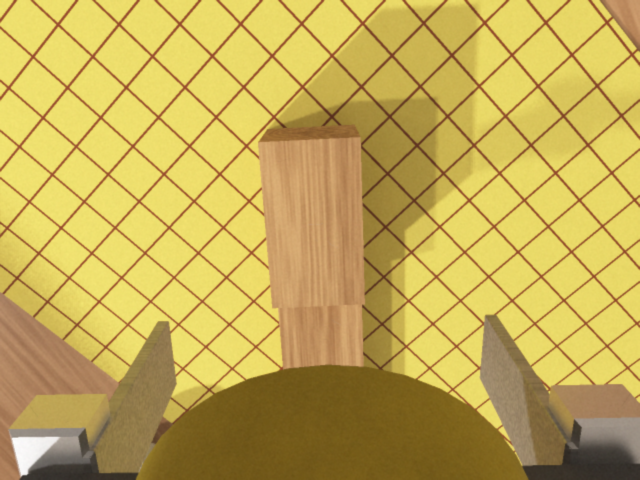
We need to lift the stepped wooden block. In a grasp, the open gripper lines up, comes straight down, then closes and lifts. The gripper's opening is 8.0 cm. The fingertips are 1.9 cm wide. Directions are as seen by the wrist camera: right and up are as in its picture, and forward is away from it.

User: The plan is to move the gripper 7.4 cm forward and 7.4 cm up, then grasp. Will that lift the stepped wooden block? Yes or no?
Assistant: Yes
